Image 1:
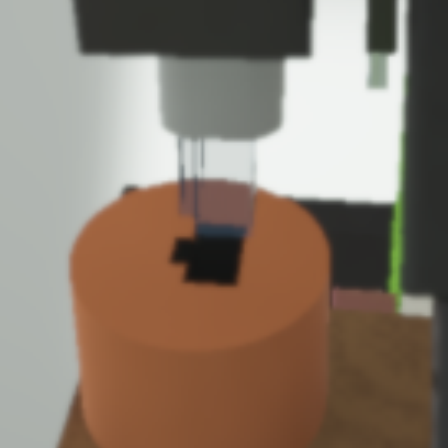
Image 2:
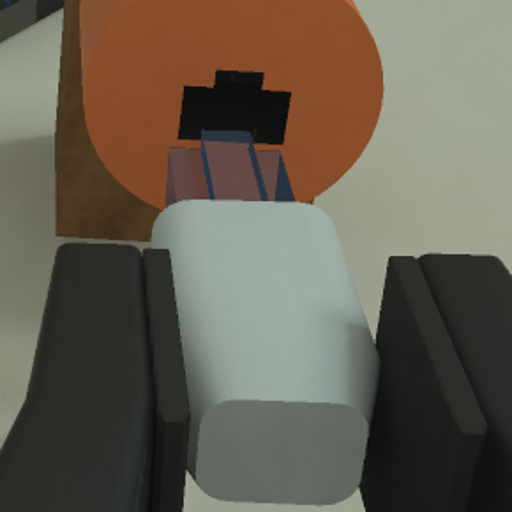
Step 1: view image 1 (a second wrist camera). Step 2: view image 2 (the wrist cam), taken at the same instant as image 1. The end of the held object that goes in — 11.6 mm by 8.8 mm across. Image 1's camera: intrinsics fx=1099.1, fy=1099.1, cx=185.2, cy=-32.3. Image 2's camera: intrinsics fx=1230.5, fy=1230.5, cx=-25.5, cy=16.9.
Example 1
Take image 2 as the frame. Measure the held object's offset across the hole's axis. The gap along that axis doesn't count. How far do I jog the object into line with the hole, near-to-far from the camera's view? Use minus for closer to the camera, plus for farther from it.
-1.2 mm

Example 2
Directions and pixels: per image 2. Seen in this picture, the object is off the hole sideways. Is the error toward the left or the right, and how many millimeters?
Toward the left, 2.8 mm

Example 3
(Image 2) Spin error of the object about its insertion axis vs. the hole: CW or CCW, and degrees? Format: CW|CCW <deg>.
CCW 3

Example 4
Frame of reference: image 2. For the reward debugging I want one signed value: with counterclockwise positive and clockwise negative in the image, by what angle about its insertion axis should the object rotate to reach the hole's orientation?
-3°

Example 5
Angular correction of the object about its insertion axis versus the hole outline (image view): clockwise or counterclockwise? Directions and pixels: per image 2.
clockwise
